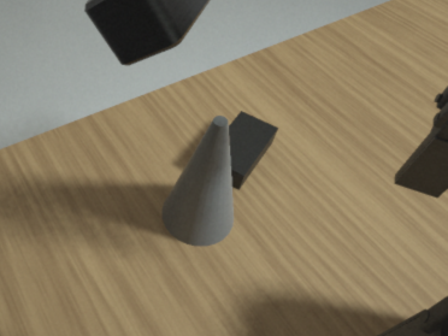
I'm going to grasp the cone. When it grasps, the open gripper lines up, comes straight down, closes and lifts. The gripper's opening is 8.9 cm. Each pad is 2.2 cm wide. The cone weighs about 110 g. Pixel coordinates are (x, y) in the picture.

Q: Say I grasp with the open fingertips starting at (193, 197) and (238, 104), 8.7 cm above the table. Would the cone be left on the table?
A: No.
